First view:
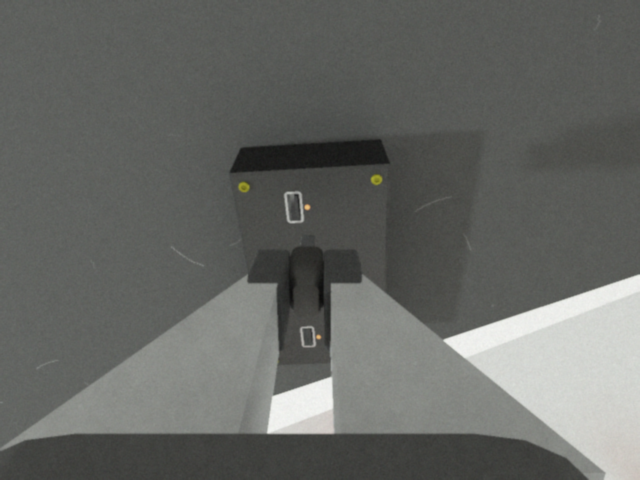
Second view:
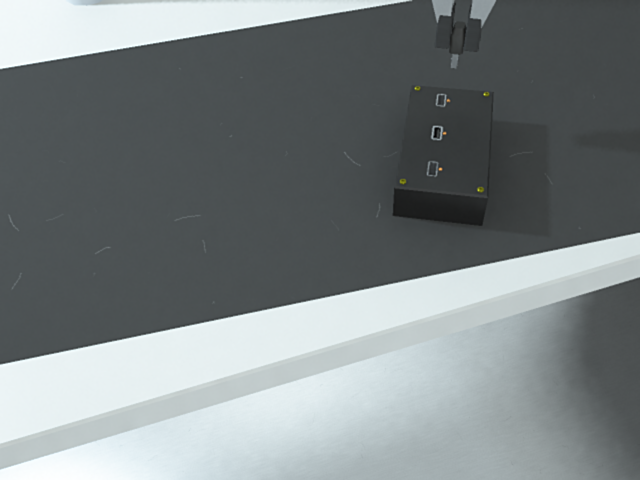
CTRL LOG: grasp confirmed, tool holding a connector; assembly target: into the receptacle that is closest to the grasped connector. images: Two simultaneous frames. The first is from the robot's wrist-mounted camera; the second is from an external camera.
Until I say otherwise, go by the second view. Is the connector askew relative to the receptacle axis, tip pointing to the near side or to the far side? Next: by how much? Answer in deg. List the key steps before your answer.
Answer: If it were straight, the connector would be seen about 53° from end-on
It's seen about 60° from end-on
Its rear end leans 60 - 53 = 7° to the far side, so its tip points to the near side
Answer: Near side, 7°
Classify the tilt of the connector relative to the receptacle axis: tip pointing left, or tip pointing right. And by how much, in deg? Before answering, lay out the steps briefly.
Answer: Tip at [454, 64]
30 mm back along its center line: [459, 26]
If it were straight, that would be at [458, 29]
The difference has a component of 0.6 px right
At about 1.45 px/mm, that's 0.6 / 1.45 = 0.4 mm
Its rear end leans asin(0.4 / 30) = 1° that way, so its tip points left
Answer: Left, 1°
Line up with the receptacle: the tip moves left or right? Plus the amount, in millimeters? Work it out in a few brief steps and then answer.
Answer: Tip at [454, 64], receptacle at [441, 100]
Gap along the axis ≈ 33.7 mm
Pushed straight in, it lands at [449, 100]
Its miss has a component of 8.7 px right
Scale that way ≈ 1.32 px/mm
Offset = 8.7 / 1.32 = 6.6 mm
Answer: Left, 6.6 mm
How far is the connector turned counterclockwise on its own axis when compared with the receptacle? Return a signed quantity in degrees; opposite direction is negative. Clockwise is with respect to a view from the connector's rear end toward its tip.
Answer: -3
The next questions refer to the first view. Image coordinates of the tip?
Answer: [308, 250]
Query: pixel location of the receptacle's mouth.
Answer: [294, 207]
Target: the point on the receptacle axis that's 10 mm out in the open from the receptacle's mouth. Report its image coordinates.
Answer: [292, 219]
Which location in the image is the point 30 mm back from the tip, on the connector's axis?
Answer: [306, 299]
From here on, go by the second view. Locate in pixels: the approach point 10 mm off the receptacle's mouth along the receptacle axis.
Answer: [442, 89]
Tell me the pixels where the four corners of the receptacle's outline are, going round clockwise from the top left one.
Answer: [438, 94], [445, 95], [443, 105], [437, 105]
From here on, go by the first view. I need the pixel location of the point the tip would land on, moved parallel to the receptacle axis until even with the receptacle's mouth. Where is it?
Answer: [310, 205]
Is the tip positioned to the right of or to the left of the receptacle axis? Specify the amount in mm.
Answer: Right, 6.4 mm
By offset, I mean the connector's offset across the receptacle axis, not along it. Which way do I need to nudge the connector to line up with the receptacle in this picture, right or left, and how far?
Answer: Left, 6.4 mm
